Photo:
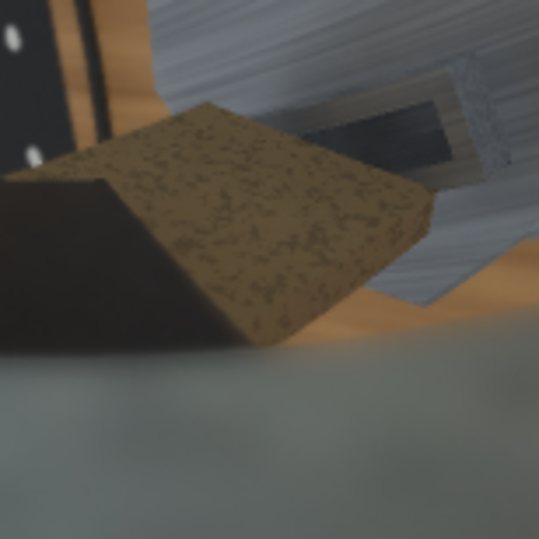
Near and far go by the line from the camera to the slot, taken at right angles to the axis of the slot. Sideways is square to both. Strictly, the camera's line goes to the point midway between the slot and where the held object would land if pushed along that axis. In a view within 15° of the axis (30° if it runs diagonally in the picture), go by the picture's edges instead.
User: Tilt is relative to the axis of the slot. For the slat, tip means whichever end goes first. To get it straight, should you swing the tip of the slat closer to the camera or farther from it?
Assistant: closer
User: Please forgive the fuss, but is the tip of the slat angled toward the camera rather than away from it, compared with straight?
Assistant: No
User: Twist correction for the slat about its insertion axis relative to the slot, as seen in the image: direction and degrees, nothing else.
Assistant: counterclockwise 32°
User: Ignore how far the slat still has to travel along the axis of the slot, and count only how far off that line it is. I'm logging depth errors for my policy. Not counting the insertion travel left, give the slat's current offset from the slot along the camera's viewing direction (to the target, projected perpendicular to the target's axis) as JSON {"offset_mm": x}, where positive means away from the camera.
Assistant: {"offset_mm": 1.6}
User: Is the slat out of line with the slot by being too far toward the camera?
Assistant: No
